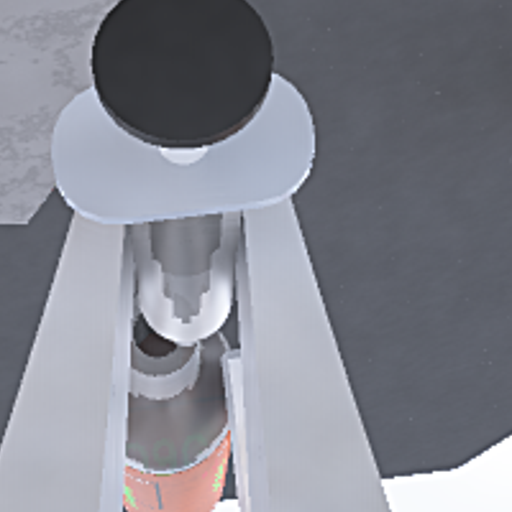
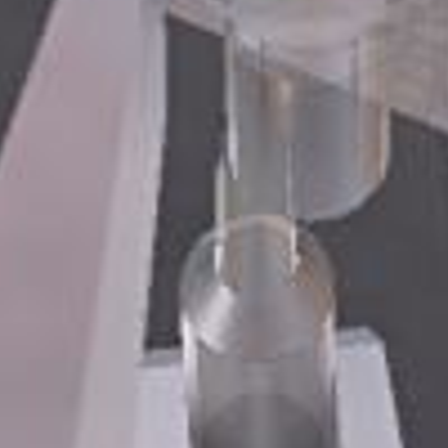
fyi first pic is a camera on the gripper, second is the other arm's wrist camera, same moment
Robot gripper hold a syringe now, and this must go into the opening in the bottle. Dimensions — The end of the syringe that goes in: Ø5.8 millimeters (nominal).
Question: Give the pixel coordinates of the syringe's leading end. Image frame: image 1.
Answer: [186, 327]
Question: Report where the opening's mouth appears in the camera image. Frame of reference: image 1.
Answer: [157, 331]
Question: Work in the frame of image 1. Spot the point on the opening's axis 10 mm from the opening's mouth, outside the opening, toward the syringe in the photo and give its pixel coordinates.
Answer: [155, 309]
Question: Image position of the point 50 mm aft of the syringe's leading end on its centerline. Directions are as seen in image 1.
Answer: [184, 181]
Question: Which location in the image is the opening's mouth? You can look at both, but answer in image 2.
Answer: [309, 147]
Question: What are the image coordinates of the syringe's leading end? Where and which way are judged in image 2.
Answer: [253, 149]
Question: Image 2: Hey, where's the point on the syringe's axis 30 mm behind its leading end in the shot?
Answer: [260, 396]
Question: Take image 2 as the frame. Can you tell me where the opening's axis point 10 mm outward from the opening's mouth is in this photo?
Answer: [309, 237]
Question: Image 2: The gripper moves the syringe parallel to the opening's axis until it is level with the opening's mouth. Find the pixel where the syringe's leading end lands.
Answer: [253, 148]
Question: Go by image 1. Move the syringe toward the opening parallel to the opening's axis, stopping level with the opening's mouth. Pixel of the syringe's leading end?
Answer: [186, 327]
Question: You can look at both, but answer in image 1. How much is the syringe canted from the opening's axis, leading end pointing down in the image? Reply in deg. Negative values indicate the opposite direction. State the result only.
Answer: 0
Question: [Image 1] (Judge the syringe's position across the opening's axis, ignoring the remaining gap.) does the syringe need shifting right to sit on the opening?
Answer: no
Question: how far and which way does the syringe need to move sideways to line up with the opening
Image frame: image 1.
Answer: 3.7 mm left
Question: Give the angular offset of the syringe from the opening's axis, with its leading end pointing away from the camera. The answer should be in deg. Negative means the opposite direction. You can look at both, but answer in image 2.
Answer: 0
